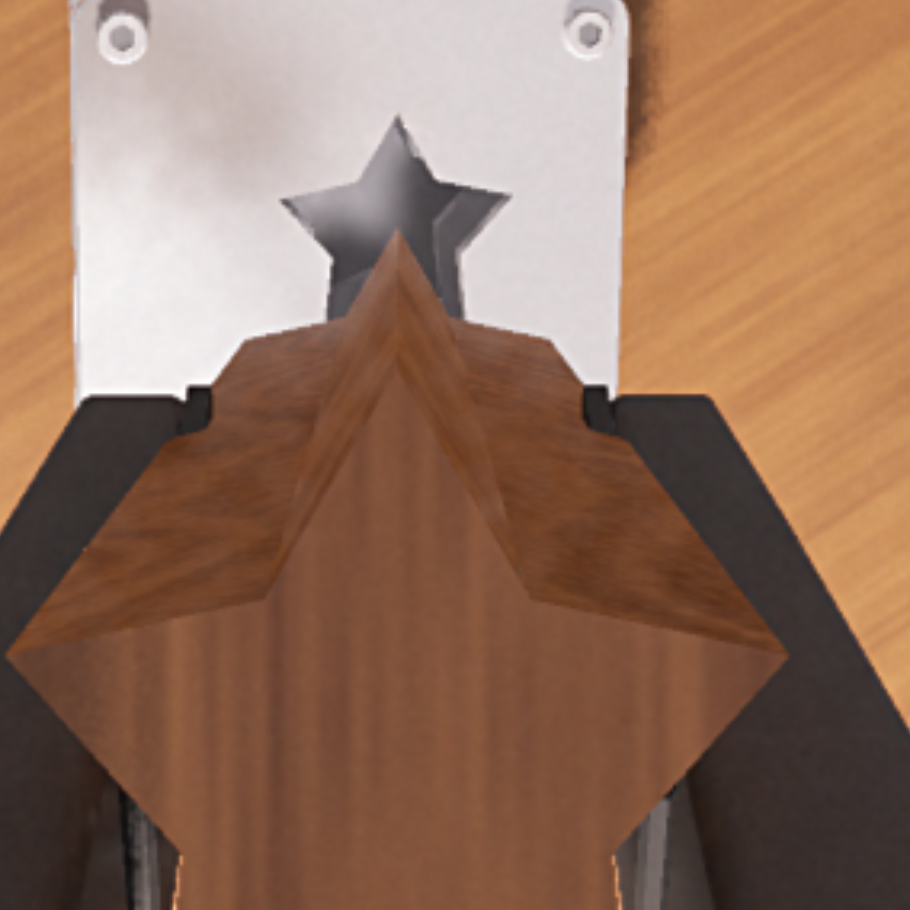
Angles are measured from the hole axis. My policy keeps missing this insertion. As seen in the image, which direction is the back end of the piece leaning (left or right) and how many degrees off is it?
Left, 10 degrees
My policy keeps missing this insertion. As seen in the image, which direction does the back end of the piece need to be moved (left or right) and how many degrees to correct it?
Right, 10 degrees
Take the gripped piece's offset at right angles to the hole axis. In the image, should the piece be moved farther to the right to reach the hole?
Yes
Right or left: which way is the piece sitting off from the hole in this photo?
left
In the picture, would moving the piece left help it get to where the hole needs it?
No
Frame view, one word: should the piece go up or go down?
down
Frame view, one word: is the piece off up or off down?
up
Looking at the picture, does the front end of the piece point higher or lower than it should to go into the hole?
lower
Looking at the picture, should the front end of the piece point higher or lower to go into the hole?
higher
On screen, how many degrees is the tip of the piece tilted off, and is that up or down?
10°, down
